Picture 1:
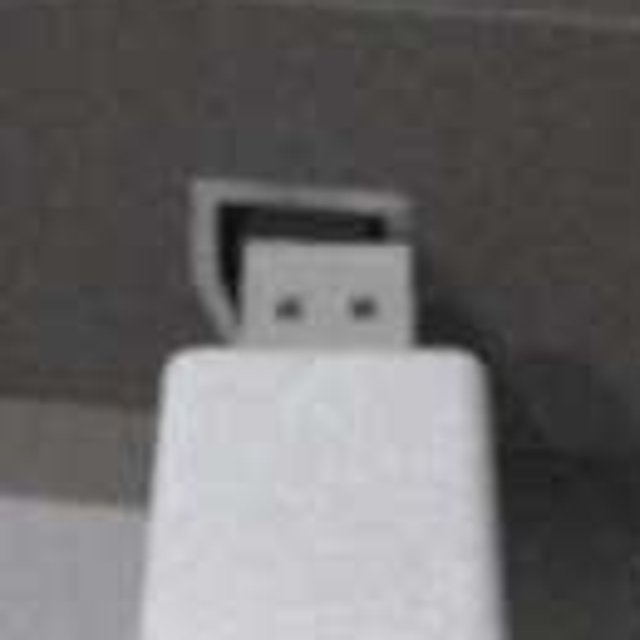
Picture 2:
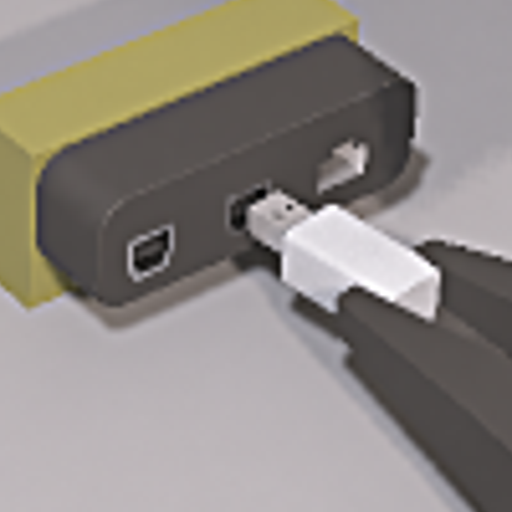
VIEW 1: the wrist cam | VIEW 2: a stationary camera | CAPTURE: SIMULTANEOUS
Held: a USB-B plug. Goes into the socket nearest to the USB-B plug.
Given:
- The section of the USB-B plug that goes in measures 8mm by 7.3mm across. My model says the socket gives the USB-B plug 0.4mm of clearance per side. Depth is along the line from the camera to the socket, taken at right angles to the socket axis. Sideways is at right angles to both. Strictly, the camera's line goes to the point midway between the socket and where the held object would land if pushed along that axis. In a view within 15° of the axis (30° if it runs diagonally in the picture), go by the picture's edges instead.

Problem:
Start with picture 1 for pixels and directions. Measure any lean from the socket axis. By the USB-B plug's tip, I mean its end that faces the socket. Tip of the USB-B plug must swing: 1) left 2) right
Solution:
2

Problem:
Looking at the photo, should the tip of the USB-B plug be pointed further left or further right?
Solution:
It should be pointed further right.

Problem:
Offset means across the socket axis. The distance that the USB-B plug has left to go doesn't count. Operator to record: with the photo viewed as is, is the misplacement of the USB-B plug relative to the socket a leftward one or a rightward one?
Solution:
Rightward

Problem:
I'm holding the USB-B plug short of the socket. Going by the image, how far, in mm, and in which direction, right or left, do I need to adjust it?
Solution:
1.7 mm, left
